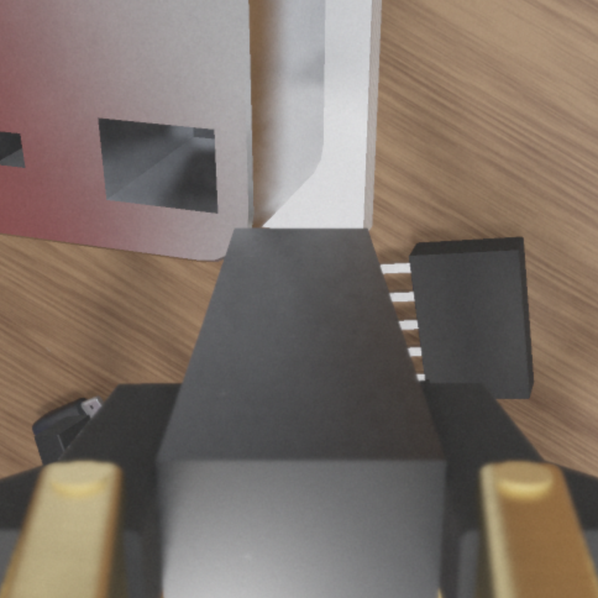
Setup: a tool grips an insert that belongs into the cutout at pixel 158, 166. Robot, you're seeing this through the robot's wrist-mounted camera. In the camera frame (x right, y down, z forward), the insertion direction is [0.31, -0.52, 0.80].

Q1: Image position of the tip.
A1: (301, 272)
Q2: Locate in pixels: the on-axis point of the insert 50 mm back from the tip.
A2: (301, 349)
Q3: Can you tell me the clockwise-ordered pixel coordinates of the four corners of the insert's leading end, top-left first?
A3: (234, 228), (367, 228), (365, 315), (236, 315)
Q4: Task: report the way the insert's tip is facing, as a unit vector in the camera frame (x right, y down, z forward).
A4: [0.00, -0.37, 0.93]
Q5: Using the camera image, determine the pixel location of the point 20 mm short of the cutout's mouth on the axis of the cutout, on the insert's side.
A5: (113, 198)
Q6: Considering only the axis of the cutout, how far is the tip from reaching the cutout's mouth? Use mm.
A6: 16.0 mm
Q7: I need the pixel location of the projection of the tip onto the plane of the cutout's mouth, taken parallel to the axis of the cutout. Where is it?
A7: (325, 241)
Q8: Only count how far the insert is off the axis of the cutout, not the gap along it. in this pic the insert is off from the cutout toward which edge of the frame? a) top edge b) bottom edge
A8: b
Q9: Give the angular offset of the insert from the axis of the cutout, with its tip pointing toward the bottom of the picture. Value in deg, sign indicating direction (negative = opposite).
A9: 11
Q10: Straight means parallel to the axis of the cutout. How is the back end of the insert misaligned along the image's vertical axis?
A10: Tilted up
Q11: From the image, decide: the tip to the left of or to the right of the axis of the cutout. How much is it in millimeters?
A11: right, 35.8 mm
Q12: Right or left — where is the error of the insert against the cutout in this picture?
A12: Right
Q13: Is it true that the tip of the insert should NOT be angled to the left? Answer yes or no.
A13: yes
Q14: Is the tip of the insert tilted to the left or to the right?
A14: The tip is tilted to the left.
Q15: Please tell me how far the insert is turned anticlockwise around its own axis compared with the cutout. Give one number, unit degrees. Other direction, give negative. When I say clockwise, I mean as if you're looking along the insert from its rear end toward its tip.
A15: 2
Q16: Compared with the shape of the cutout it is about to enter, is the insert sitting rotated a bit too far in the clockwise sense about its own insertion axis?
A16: No
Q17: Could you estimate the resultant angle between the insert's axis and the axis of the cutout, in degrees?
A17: 21°
